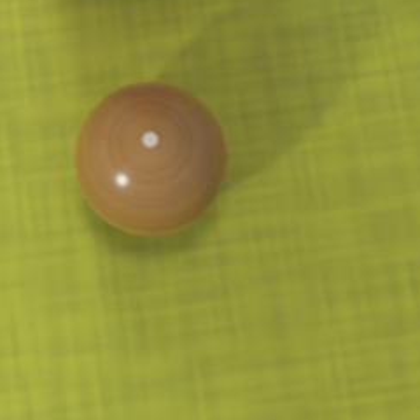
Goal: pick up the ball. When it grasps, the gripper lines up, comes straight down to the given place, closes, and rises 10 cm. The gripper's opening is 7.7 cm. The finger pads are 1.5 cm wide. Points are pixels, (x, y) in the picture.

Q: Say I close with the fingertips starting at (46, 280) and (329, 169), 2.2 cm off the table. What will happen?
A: A finger catches its edge, and pushes it aside.
